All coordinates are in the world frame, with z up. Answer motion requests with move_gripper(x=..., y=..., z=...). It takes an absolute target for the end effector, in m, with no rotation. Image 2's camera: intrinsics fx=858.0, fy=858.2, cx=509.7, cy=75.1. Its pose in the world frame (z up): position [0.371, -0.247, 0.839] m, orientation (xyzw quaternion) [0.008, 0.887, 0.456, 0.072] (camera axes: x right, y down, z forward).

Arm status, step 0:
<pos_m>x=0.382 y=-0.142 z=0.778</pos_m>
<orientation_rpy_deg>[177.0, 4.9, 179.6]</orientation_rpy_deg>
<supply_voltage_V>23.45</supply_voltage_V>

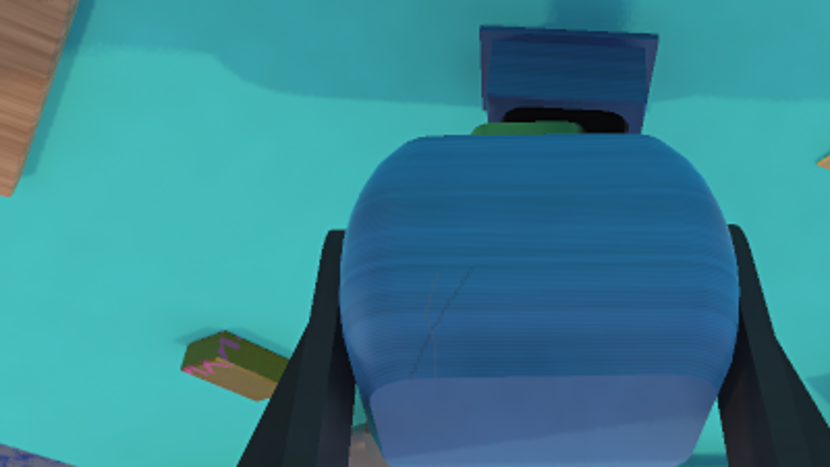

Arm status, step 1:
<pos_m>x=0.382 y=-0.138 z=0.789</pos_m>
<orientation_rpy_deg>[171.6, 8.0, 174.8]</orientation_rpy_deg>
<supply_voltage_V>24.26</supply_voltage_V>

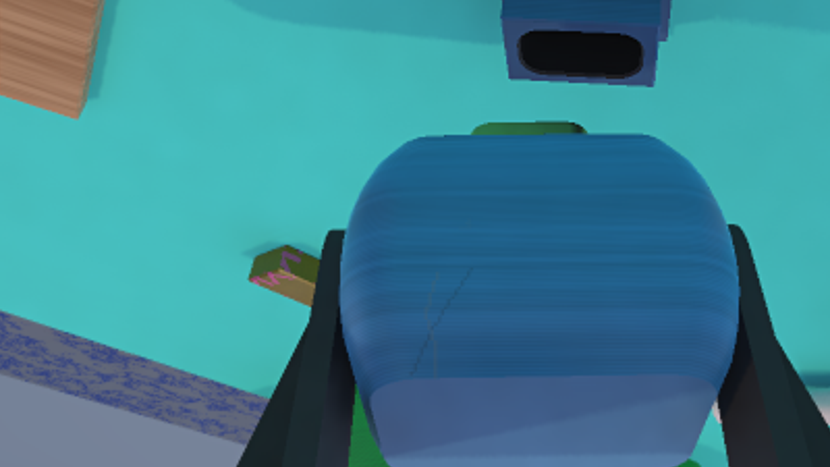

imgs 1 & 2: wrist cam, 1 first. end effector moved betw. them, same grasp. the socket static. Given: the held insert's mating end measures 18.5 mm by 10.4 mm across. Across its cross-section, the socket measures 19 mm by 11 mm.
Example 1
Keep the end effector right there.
move_gripper(x=0.382, y=-0.138, z=0.789)
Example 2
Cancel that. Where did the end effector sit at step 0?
x=0.382 y=-0.142 z=0.778
